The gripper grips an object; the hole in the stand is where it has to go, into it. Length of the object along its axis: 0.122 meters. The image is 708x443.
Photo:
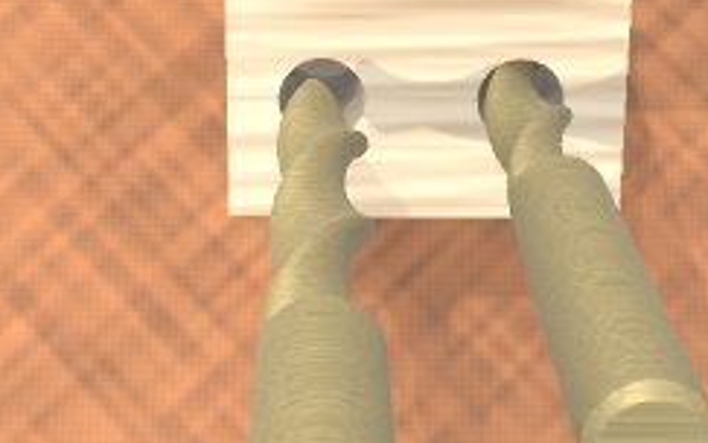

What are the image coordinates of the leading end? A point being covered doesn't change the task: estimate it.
(323, 118)
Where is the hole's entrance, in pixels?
(321, 100)
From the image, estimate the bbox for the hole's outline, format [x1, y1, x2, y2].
[278, 58, 365, 140]
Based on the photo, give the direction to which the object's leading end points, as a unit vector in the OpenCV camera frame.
[-0.01, -0.27, 0.96]
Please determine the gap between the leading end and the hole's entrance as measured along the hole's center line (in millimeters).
10.4 mm
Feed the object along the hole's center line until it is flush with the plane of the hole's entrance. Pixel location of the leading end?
(323, 94)
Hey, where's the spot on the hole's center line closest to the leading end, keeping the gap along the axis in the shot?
(321, 124)
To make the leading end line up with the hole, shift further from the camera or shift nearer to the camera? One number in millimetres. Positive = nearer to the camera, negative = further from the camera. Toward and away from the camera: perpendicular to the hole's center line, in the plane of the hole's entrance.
-0.8
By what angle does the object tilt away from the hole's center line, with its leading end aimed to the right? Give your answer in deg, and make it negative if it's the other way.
0
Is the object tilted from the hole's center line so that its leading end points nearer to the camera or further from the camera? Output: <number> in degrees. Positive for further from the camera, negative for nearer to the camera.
+1
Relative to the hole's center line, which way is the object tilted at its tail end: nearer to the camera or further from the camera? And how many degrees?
nearer, 1°
